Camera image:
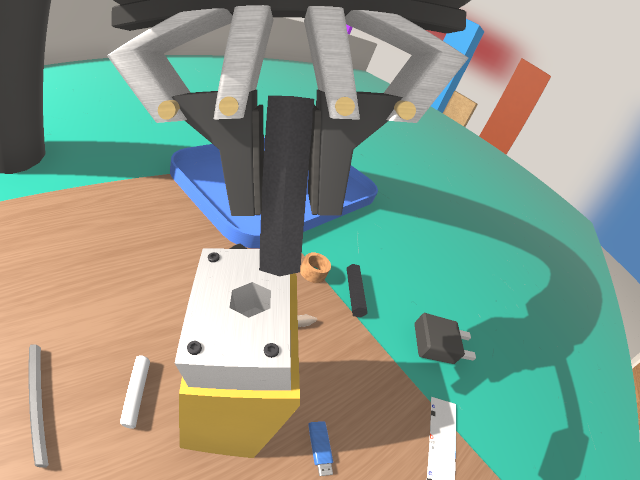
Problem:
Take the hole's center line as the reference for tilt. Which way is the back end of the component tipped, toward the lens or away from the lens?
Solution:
Away from the lens
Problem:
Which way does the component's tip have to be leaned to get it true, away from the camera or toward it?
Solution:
Away
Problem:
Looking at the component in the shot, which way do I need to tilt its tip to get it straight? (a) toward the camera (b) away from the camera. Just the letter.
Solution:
b
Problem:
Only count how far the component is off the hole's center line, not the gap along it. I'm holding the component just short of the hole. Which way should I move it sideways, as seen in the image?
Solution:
Left.
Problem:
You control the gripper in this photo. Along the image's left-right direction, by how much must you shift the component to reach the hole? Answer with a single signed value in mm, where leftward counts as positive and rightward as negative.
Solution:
+10 mm
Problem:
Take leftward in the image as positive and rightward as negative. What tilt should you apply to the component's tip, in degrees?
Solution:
-6°
